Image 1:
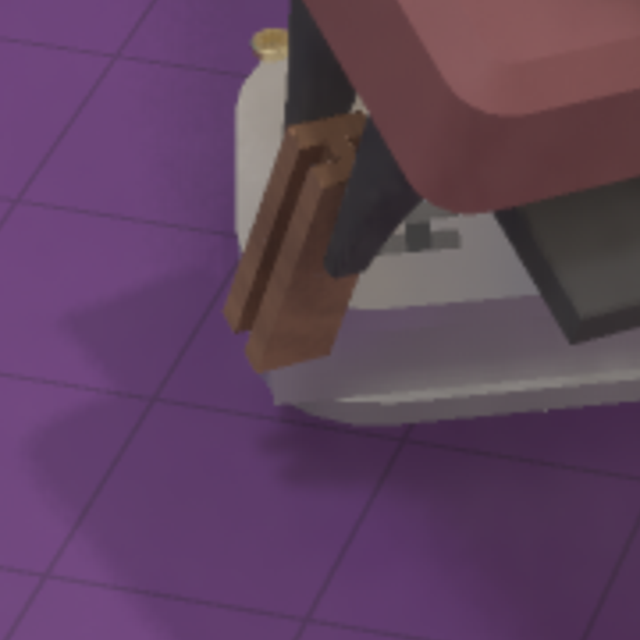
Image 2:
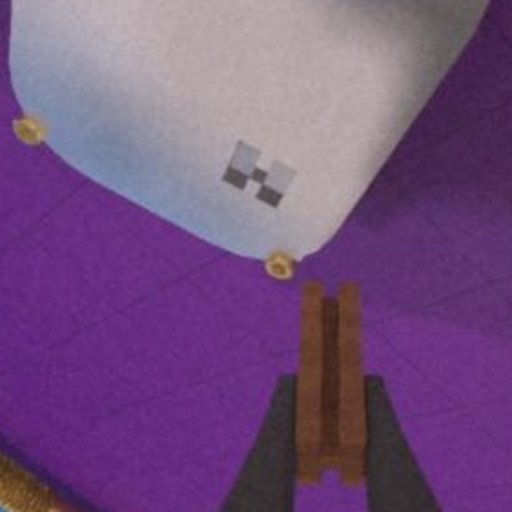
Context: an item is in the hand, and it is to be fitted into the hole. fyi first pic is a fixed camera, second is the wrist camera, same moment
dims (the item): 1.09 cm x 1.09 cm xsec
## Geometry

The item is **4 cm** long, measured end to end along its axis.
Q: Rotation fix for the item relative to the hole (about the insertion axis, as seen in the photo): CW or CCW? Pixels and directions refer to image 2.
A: CW
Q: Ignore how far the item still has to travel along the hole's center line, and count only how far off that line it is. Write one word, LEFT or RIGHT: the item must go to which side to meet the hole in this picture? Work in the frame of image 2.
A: LEFT
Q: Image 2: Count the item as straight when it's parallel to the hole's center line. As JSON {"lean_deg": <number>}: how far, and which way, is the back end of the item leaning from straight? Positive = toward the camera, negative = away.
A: {"lean_deg": 17}
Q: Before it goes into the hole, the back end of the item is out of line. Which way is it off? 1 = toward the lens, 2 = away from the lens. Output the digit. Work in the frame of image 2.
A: 1
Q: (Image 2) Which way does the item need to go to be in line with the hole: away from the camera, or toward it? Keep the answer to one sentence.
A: It needs to go toward the camera.
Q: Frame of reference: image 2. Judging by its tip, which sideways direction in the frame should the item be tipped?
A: Right
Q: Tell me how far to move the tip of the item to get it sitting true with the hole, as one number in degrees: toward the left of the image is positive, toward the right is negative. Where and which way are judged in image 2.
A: -13°
